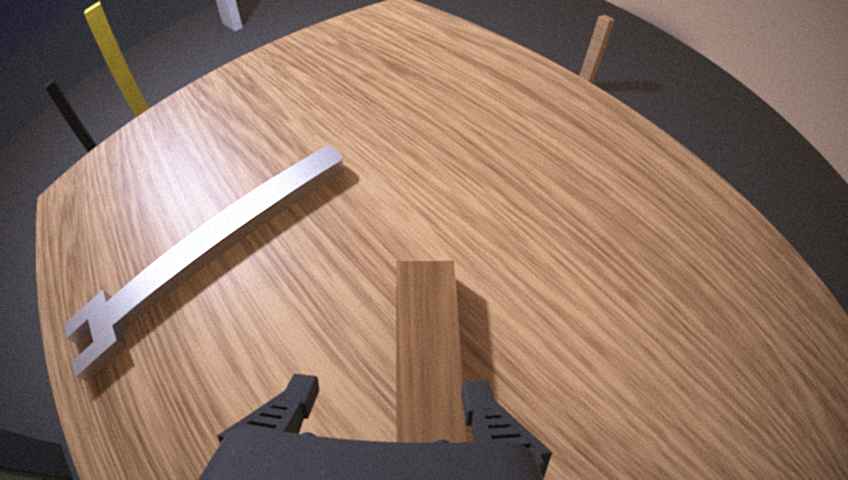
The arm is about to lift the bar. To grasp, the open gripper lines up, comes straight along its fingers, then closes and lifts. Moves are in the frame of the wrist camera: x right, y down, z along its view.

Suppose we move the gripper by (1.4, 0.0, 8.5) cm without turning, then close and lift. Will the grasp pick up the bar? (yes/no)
yes

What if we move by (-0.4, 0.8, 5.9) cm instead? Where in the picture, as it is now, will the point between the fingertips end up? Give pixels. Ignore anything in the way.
(392, 359)

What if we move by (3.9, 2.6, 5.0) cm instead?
(470, 395)

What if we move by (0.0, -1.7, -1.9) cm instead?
(382, 362)

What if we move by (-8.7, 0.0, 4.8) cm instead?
(246, 343)
